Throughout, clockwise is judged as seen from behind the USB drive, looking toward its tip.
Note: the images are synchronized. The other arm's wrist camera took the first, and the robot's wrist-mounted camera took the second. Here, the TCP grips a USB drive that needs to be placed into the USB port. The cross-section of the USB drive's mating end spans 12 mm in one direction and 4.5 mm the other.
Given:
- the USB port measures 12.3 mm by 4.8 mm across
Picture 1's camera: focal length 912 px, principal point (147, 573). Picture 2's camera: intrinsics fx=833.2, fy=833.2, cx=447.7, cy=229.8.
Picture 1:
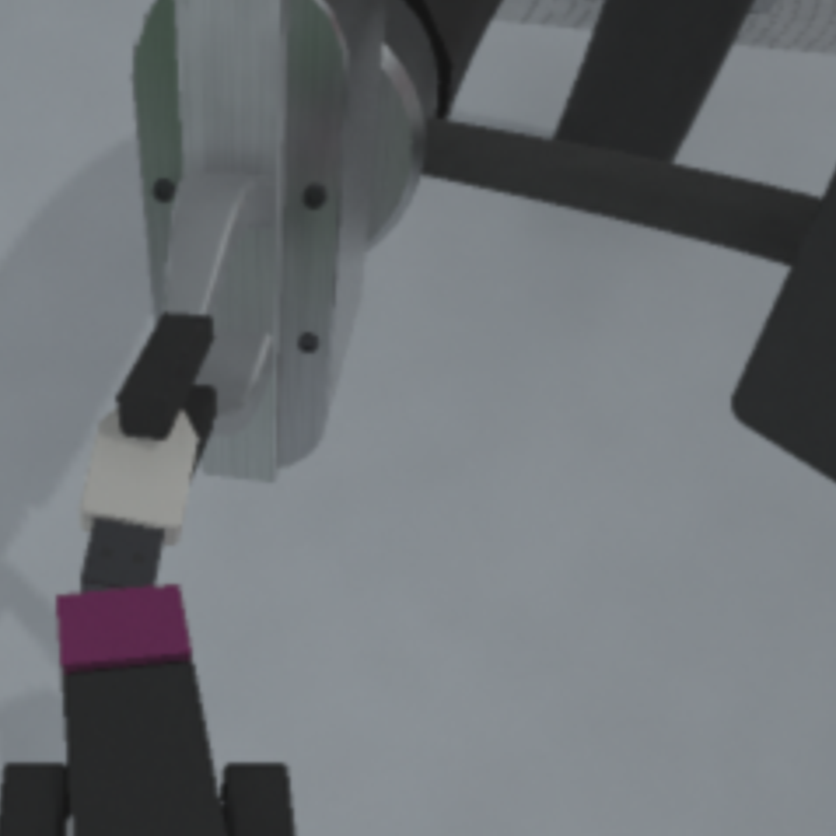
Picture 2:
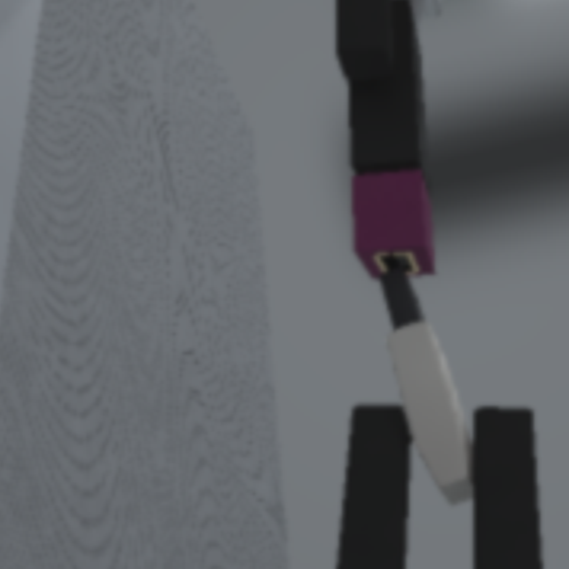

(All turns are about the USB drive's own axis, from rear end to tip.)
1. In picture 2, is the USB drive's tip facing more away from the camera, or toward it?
away
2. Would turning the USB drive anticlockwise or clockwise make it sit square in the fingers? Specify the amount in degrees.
11° clockwise
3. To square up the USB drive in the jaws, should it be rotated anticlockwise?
no
